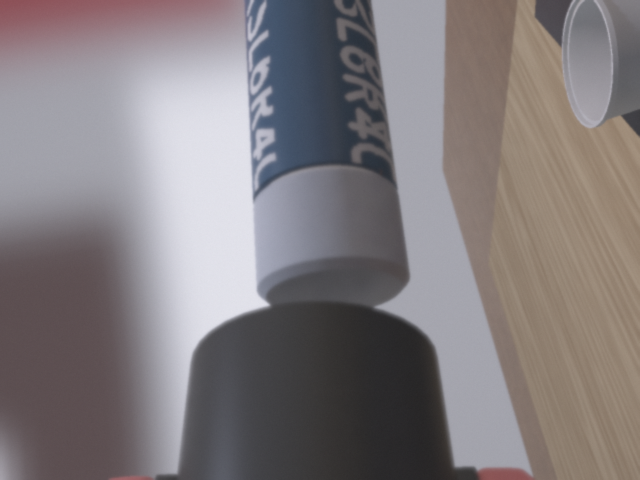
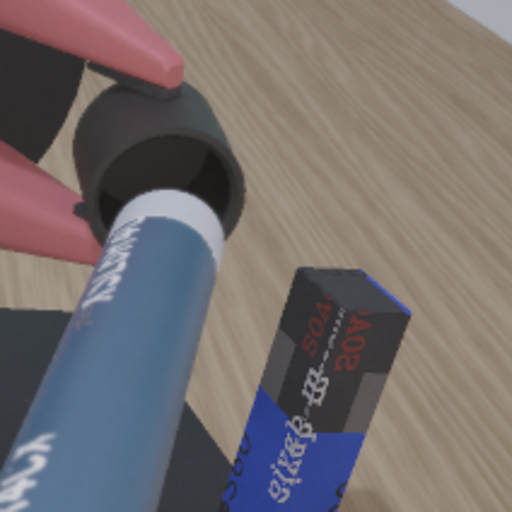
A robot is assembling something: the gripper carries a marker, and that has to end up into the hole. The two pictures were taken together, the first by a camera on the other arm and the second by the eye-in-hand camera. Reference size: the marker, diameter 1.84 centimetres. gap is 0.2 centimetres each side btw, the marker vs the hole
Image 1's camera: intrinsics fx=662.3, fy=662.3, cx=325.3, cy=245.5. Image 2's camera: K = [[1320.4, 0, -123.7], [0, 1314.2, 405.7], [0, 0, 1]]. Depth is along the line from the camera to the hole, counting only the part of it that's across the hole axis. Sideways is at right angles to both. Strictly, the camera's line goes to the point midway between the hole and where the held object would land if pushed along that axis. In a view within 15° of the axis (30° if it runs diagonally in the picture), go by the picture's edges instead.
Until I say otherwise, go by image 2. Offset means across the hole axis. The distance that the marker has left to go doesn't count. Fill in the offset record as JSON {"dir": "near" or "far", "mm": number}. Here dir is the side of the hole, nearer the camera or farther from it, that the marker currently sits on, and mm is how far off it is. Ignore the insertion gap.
{"dir": "far", "mm": 2.0}
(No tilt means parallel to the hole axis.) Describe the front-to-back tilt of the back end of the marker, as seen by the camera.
Leaning toward the camera
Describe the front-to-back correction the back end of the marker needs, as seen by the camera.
Leaning away from the camera
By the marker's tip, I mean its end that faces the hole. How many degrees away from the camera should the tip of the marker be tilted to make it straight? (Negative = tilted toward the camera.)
-10°
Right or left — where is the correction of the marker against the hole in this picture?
Right
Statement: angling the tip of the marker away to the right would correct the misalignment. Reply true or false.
false
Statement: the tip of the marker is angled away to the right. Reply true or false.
true
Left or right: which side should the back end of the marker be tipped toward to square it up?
Right
